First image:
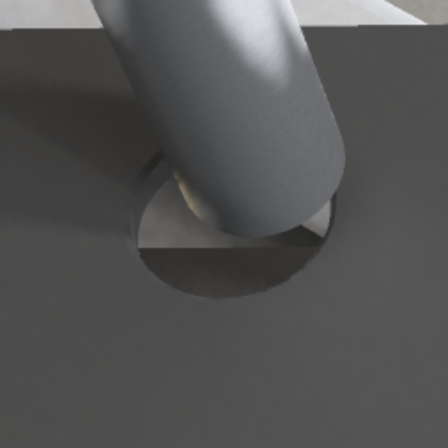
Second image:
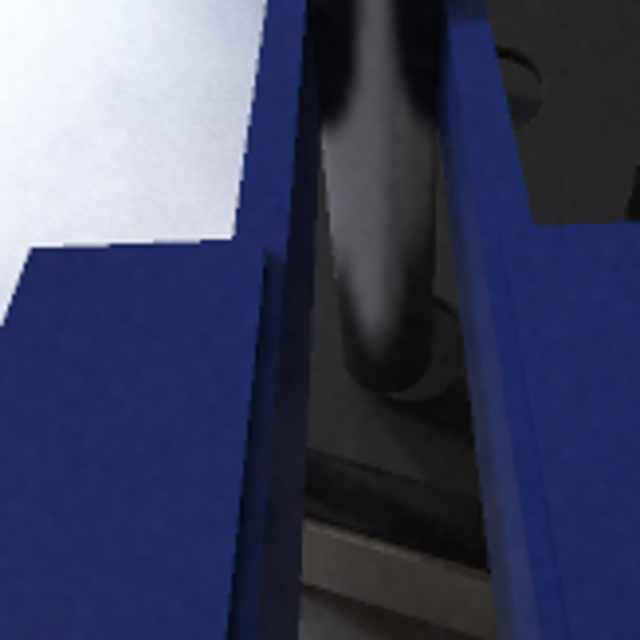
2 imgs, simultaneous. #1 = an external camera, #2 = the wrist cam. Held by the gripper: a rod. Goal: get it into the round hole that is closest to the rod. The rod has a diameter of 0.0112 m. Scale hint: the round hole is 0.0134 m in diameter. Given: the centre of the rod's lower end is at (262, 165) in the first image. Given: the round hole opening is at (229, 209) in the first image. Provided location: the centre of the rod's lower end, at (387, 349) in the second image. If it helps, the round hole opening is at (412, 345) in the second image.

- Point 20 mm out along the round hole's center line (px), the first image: (173, 26)
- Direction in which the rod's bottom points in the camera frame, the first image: [0.10, 0.46, 0.88]
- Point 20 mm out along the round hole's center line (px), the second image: (399, 274)
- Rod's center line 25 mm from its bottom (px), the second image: (384, 255)
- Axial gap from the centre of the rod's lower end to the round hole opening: 0.0022 m
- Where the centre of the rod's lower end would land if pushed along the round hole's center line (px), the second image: (389, 356)
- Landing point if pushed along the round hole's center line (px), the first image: (267, 184)
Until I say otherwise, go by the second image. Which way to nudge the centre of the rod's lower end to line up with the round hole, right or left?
Right
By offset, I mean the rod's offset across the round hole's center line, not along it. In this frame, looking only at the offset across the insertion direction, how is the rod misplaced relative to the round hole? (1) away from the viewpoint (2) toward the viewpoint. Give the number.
2
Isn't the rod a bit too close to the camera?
Yes
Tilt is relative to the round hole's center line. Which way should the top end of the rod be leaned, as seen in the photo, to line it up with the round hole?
Left
